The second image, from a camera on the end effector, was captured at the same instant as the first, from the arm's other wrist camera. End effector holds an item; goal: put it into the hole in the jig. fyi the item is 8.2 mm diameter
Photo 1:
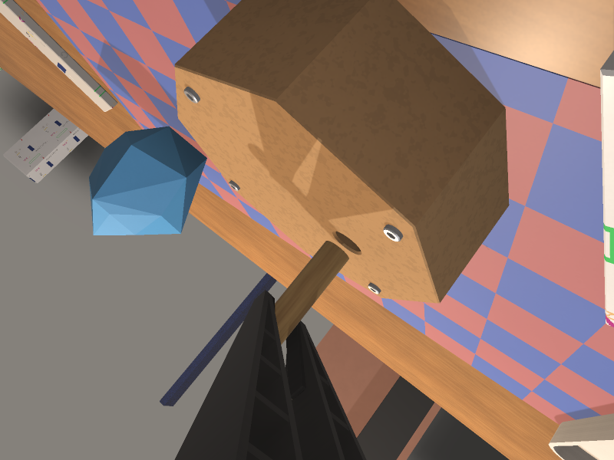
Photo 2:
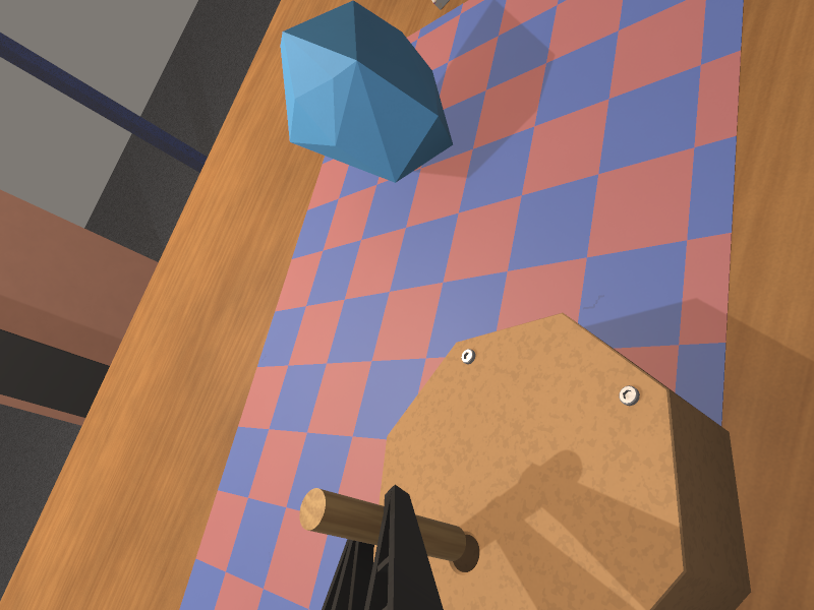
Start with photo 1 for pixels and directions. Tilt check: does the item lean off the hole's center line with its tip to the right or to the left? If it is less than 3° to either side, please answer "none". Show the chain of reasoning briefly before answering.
Tip at [337, 250]
20 mm back along its center line: [292, 306]
If it were straight, that would be at [292, 306]
The difference has a component of 0.0 px to the left
At about 3.74 px/mm, that's 0.0 / 3.74 = 0.0 mm
Its tail end leans asin(0.0 / 20) = 0° that way
Answer: none

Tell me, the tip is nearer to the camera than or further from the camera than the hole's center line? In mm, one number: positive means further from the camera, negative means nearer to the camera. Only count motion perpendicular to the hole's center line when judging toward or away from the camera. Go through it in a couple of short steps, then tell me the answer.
Photo 1: tip at [337, 250], hole at [346, 243]
Photo 2: tip at [453, 543], hole at [463, 552]
Let g be the gap along the axis, d the offset away from photo 1's camera, and s the offset to the right in photo 1
s ≈ -0.8 mm
In photo 1 it looks 3.2 mm out along the axis: 0.96 g + 0.27 d = 3.2
In photo 2 it looks 3.0 mm out along the axis: 0.65 g + 0.7 d + 0.31 s = 3.0
Solving: g = 2.7 mm, d = 2.1 mm
Answer: 2.1

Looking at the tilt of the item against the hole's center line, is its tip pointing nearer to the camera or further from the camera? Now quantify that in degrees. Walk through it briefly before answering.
If it were straight, the item would be seen about 76° from end-on
It's seen about 76° from end-on
Its tail end leans 76 - 76 = 0°
Answer: 0°
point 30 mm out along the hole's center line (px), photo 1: [277, 329]
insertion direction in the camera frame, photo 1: [0.62, -0.75, 0.24]
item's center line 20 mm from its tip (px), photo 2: [394, 529]
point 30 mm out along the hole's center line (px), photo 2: [374, 532]
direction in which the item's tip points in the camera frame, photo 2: [0.69, 0.39, 0.60]
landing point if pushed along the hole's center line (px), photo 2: [460, 544]
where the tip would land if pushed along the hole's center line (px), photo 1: [343, 242]
